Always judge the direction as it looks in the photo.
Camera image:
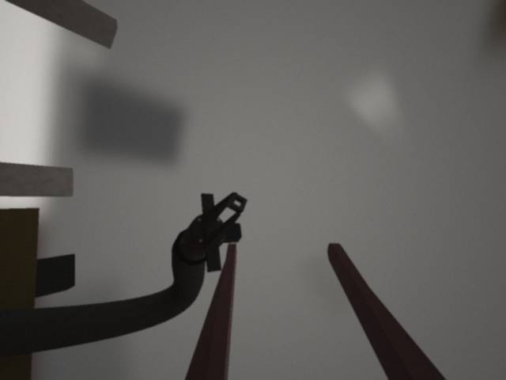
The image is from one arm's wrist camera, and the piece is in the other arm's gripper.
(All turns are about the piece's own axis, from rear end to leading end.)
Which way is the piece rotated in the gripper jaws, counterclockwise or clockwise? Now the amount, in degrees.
29° clockwise
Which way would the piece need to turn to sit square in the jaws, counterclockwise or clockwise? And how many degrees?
29° counterclockwise
